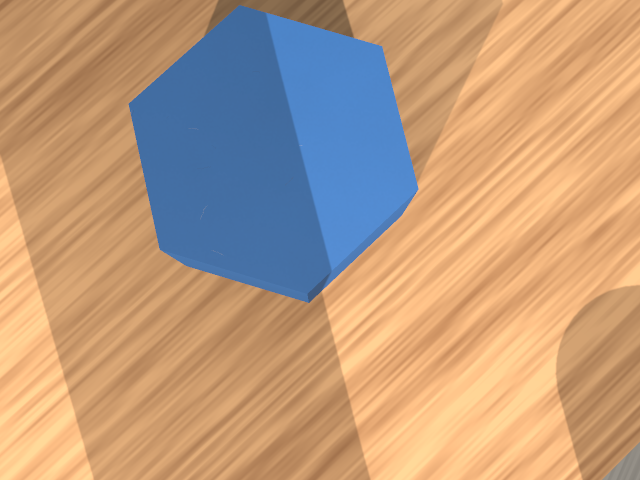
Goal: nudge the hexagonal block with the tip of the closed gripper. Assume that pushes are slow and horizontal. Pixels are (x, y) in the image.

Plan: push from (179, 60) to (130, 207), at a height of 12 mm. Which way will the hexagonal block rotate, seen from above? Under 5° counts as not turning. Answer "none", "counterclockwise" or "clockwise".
counterclockwise
